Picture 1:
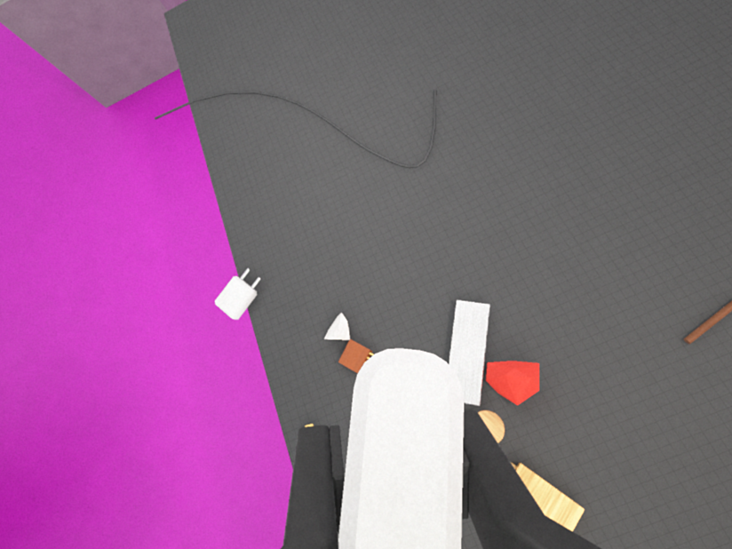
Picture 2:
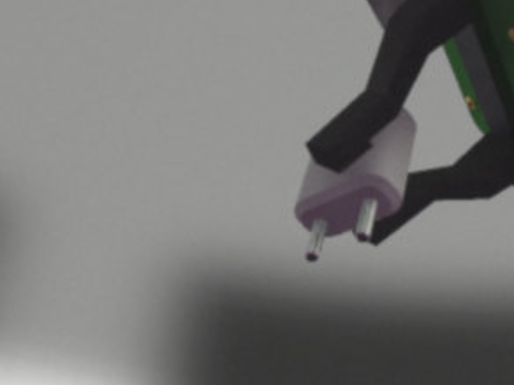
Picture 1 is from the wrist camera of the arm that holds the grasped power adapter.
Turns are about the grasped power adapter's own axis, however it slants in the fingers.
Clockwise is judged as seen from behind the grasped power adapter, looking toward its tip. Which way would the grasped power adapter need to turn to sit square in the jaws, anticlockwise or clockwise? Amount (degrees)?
anticlockwise, 12°
